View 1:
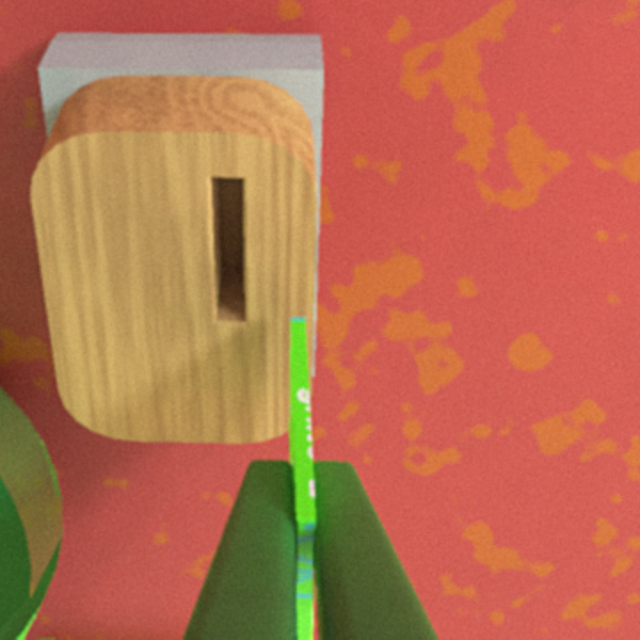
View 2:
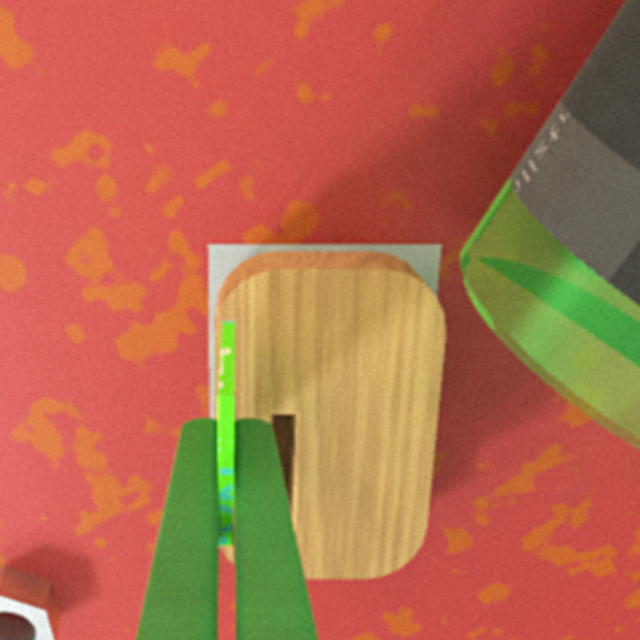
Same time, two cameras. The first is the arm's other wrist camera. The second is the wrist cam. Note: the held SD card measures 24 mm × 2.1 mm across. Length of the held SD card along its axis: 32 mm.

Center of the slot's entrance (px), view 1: (228, 254)
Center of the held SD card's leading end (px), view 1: (296, 380)
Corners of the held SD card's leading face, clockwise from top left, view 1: (290, 316), (305, 316), (302, 439), (289, 439)
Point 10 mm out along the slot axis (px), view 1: (224, 305)
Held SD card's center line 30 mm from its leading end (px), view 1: (303, 576)
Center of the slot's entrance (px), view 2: (282, 481)
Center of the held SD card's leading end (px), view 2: (228, 387)
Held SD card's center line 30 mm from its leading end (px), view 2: (226, 468)
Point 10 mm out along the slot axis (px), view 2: (285, 505)
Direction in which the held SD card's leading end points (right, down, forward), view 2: [0.01, -0.46, 0.89]
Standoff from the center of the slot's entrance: 4.4 mm
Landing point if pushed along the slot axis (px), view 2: (228, 379)
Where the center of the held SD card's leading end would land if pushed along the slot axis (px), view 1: (296, 357)
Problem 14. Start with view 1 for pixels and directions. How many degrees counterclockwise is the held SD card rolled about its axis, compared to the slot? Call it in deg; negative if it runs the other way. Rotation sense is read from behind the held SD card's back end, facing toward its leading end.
0
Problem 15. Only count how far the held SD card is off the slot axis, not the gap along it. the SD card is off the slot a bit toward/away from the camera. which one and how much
away, 19.5 mm
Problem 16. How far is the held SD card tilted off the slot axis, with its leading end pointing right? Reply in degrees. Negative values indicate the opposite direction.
-1
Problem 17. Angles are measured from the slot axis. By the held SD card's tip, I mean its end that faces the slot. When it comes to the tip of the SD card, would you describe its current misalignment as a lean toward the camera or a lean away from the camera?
Away
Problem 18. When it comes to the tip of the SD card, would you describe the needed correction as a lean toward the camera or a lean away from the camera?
Toward
